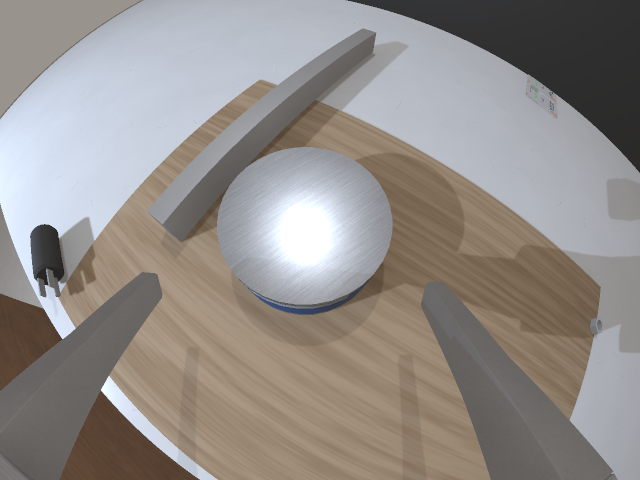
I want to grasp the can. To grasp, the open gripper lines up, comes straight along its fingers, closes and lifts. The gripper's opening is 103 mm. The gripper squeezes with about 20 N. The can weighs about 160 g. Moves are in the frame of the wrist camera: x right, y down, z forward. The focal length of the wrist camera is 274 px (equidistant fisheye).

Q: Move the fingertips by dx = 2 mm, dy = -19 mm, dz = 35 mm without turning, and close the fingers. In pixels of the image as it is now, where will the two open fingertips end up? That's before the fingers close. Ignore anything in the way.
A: (197, 237) and (402, 242)

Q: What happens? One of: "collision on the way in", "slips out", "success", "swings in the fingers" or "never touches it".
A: success
